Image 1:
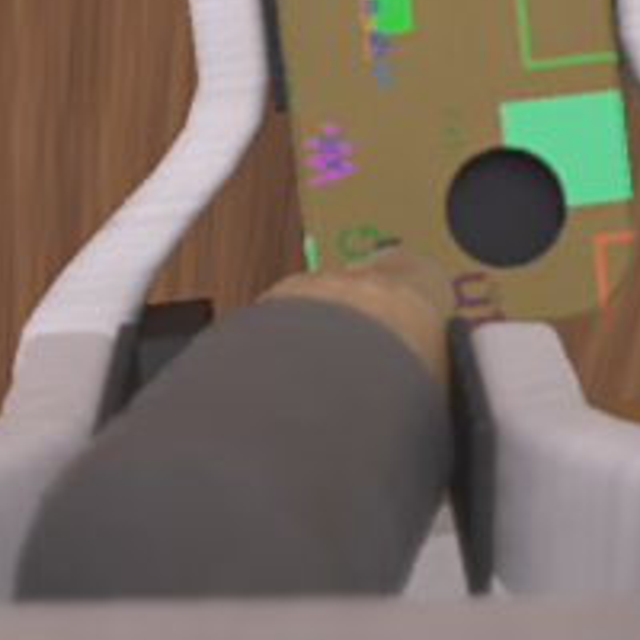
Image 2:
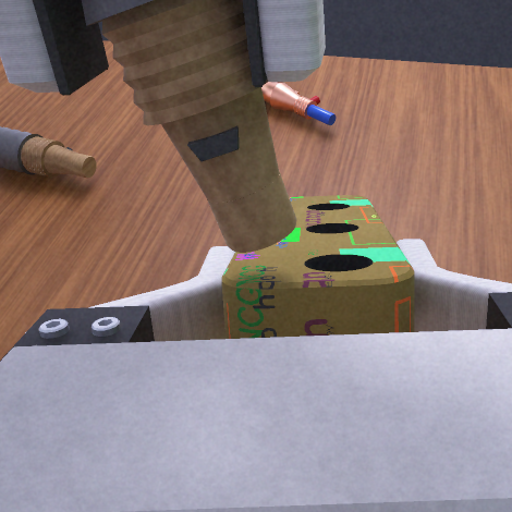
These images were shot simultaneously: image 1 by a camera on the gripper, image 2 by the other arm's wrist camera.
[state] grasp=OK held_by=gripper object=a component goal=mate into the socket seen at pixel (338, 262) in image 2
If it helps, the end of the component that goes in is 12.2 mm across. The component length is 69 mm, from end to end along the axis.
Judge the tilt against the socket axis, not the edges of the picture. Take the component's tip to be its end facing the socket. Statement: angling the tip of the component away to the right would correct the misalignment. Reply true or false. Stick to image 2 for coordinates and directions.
false
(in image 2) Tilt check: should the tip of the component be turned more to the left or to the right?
left
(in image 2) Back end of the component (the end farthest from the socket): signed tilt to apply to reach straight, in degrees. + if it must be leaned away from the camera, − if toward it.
13°
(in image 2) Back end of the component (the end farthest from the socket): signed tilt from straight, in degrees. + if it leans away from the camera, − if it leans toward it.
-13°
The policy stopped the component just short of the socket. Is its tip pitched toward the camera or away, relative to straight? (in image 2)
Its tip is pitched away from the camera.
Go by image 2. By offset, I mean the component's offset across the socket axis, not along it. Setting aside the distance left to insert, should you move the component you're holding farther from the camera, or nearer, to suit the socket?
Farther
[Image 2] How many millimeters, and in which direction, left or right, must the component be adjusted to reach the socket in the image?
13 mm, right
